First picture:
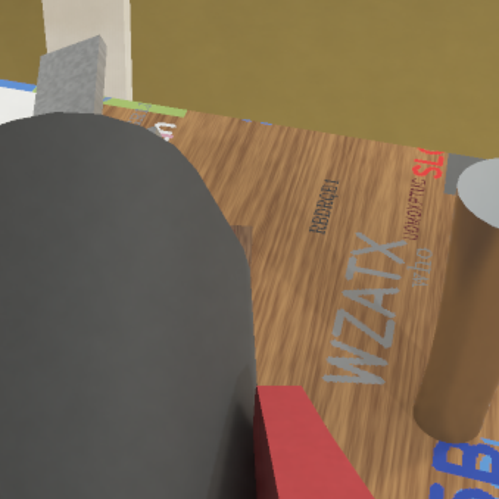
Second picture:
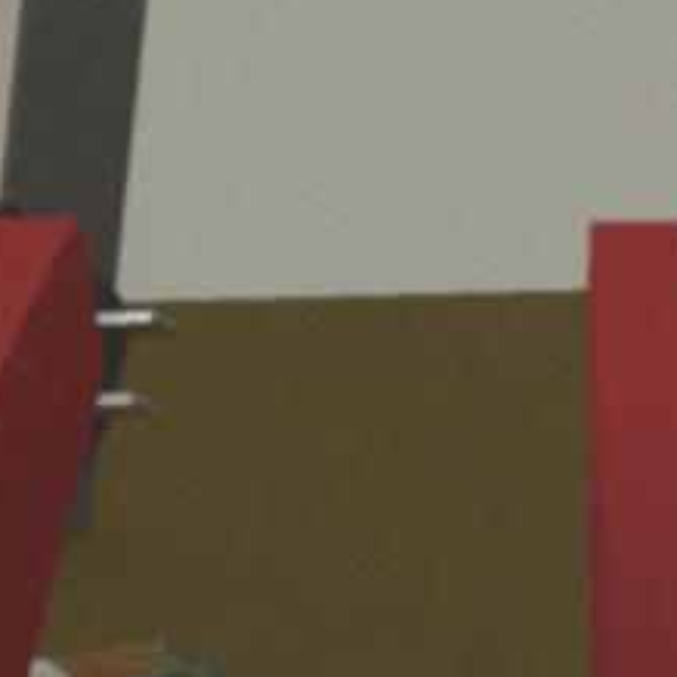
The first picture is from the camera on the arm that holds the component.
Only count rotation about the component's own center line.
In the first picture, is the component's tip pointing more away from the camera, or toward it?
Away
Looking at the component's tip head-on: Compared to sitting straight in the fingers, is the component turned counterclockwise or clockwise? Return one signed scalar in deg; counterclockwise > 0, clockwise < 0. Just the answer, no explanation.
-24
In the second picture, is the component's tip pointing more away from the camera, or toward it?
Toward
